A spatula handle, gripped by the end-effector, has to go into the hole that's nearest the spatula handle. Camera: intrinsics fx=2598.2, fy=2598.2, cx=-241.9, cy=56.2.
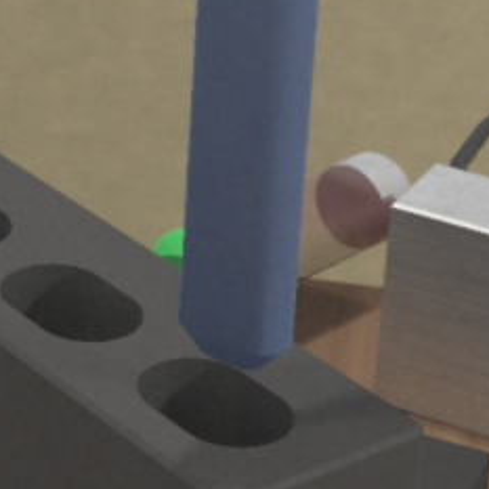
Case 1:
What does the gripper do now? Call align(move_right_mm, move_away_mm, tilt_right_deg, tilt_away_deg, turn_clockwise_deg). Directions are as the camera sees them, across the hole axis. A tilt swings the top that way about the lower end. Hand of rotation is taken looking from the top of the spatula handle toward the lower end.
align(-2.1, 0.4, 0, 0, 16)

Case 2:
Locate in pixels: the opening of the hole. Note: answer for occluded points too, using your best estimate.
[214, 401]

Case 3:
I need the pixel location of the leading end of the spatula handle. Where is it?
[233, 354]

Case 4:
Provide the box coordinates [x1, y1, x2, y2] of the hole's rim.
[136, 358, 295, 447]

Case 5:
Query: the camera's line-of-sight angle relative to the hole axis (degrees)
58.2

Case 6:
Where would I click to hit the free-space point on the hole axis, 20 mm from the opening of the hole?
[222, 276]

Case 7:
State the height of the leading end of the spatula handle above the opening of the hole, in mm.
8

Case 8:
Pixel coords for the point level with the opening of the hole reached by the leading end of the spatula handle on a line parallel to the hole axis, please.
[229, 404]
